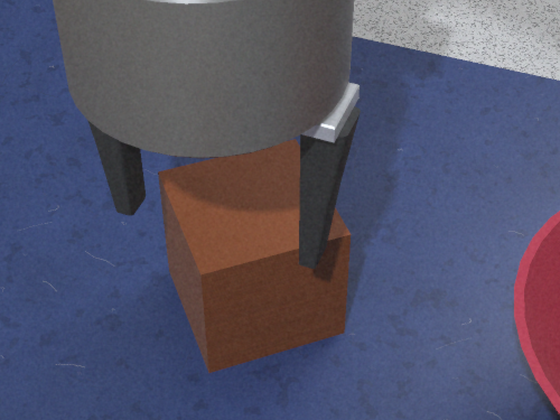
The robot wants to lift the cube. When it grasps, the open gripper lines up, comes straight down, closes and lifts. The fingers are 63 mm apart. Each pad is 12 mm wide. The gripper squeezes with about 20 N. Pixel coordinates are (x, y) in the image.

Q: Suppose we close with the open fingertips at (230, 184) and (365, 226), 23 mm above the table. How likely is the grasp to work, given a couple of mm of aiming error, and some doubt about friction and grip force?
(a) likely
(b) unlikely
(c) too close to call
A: b
